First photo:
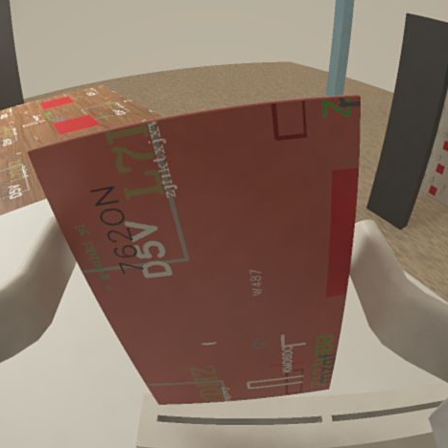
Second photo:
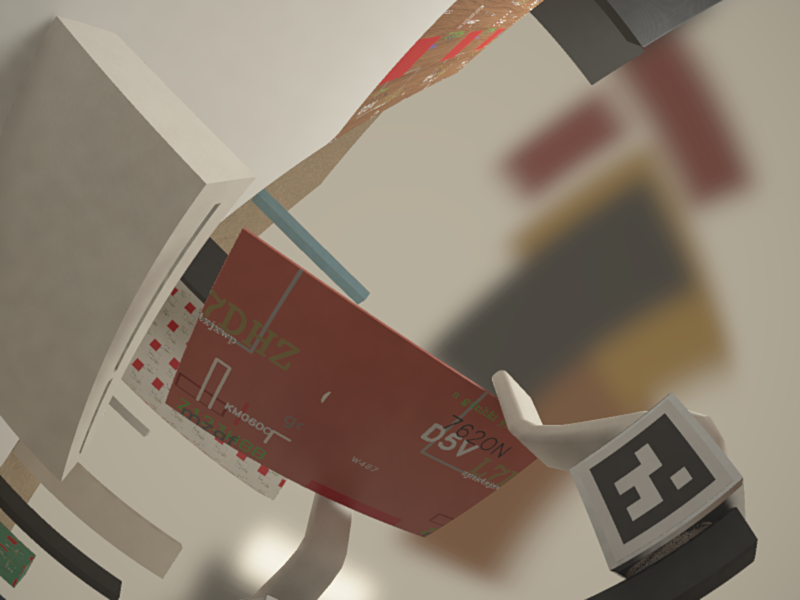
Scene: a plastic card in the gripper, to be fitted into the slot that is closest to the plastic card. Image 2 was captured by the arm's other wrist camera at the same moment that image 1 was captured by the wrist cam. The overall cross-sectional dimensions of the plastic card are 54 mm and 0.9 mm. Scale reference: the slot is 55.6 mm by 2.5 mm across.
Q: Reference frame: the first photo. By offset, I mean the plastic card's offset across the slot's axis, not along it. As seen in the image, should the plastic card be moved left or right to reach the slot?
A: Right
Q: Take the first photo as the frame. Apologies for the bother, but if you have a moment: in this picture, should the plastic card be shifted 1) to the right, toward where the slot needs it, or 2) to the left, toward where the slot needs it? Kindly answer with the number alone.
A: 1
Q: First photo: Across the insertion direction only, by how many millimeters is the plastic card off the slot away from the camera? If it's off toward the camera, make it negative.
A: +3 mm
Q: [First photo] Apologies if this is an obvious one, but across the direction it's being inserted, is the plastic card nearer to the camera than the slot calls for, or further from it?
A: further
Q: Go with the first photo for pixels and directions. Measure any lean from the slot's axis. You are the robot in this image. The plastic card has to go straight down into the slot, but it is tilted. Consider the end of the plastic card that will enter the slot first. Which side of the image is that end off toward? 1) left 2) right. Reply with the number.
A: 2
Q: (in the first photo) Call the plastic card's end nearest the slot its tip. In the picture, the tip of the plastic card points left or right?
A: right
